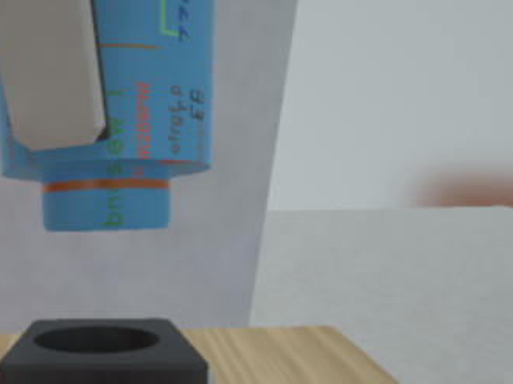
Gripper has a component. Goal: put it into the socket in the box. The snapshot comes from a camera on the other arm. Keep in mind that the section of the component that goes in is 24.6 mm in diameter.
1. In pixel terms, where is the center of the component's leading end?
(106, 229)
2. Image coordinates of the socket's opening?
(96, 337)
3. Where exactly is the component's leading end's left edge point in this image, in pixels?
(46, 231)
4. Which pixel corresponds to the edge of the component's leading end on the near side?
(107, 230)
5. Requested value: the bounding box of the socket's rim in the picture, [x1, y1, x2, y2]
[33, 326, 160, 353]
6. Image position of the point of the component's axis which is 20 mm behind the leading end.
(103, 120)
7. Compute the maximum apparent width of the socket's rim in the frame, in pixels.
127
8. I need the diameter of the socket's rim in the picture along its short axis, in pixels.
28
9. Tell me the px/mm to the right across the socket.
4.8
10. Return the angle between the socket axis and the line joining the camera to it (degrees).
78
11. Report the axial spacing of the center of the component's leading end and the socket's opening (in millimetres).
22.2
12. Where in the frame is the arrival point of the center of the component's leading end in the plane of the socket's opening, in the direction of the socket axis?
(107, 340)
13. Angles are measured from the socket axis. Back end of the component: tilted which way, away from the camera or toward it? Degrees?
Toward the camera, 3°
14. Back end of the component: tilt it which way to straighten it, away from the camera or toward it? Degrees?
Away from the camera, 3°
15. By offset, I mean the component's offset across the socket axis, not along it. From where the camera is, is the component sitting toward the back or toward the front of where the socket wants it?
front
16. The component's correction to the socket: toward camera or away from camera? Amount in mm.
Away from camera, 2.4 mm.
